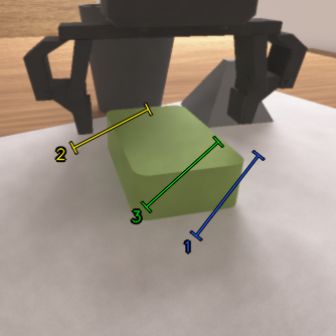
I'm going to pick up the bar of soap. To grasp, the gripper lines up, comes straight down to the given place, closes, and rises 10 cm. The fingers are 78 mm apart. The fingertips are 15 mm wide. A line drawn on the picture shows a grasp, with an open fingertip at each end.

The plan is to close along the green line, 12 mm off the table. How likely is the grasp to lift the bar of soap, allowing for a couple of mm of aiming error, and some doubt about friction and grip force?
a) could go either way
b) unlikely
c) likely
c
